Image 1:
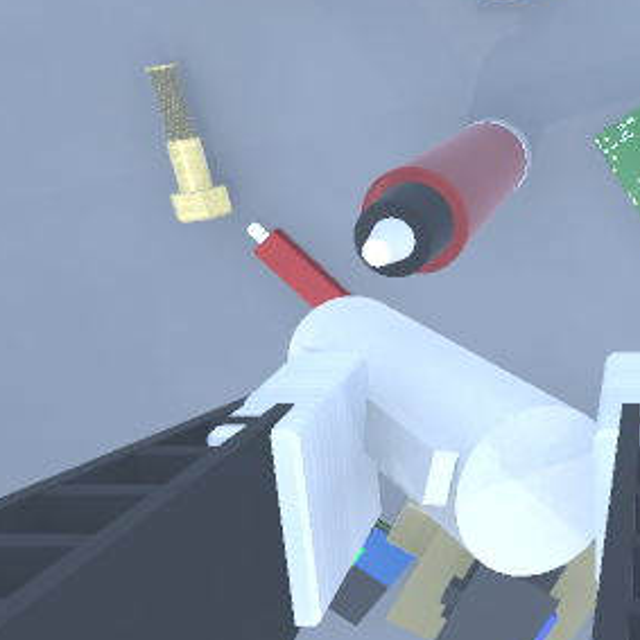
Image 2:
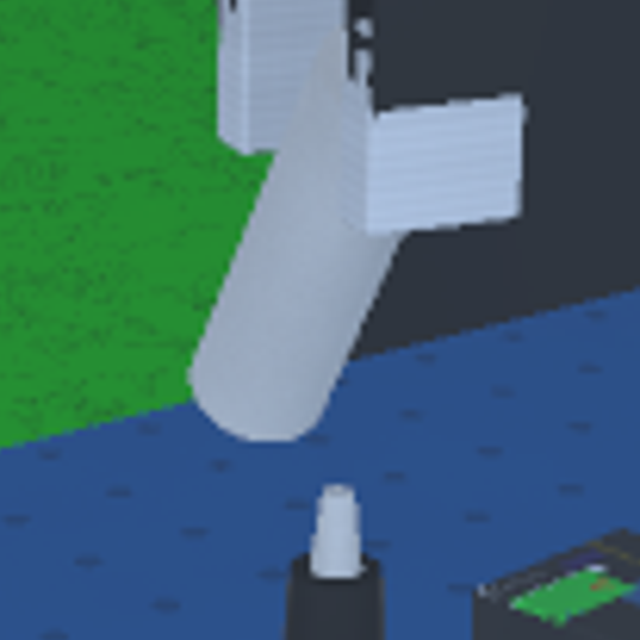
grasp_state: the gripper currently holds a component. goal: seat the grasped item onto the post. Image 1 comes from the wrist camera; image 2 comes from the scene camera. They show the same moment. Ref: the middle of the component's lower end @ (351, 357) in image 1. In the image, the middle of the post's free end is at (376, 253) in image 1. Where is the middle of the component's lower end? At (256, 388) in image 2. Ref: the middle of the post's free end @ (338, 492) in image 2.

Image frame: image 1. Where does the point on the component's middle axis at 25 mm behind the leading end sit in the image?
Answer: (417, 404)
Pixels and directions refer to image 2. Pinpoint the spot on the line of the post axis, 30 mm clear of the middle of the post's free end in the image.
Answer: (345, 266)
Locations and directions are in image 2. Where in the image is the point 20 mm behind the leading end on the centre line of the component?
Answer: (300, 286)
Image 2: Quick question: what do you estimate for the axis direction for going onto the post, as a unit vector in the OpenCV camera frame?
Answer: [0.00, 0.92, 0.39]
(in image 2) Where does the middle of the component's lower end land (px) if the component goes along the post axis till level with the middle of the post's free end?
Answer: (254, 502)
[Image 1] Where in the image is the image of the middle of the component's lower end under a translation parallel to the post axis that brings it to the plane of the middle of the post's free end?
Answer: (378, 327)
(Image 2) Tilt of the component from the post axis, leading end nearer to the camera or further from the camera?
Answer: Further
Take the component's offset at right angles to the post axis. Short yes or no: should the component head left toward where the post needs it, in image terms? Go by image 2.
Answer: No
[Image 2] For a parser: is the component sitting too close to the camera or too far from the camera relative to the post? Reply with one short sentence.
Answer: It is too close to the camera.
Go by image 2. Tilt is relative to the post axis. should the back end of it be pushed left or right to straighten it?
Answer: left
